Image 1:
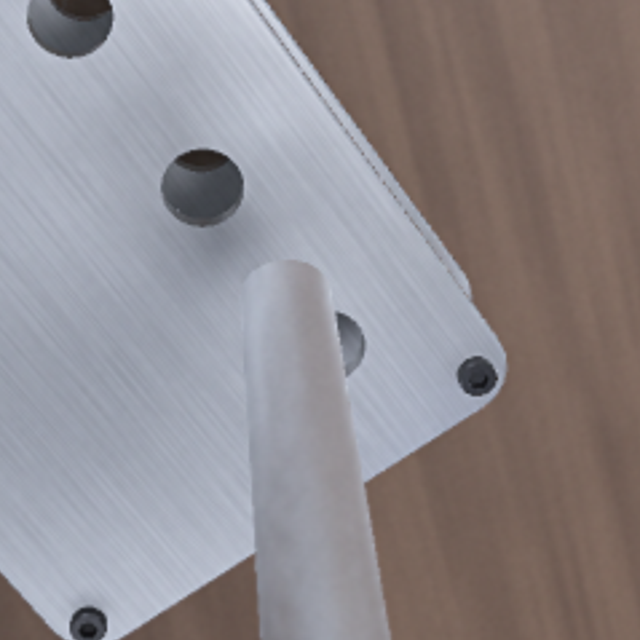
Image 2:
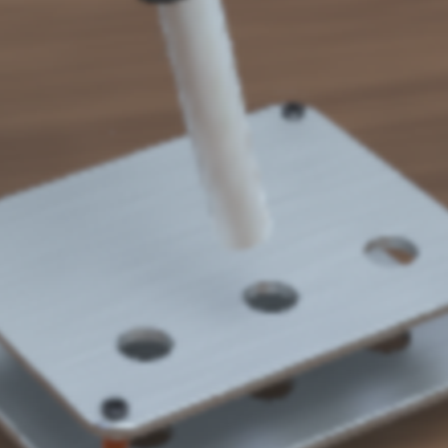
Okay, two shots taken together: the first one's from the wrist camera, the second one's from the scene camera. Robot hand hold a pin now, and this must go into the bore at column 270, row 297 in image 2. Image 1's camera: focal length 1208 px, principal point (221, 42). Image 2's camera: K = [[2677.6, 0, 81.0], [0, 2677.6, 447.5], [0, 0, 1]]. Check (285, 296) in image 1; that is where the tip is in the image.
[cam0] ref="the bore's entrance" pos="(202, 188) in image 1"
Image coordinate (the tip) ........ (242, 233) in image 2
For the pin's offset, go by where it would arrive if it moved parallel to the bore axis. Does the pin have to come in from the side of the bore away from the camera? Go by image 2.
No
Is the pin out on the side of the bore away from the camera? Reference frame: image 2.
No
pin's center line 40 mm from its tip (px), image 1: (317, 570)
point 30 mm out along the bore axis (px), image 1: (206, 282)
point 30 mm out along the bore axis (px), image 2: (275, 171)
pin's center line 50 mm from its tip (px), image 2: (190, 10)
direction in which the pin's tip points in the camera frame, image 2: [0.23, 0.77, 0.59]
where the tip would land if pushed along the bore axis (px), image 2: (240, 324)
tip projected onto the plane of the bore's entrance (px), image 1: (273, 227)
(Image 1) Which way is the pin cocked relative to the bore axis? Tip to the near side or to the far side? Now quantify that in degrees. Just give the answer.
near side, 12.4°
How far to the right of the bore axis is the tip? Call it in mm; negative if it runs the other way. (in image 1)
9.2
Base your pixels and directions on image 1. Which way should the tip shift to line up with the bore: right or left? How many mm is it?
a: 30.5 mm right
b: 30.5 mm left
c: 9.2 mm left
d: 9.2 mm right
c
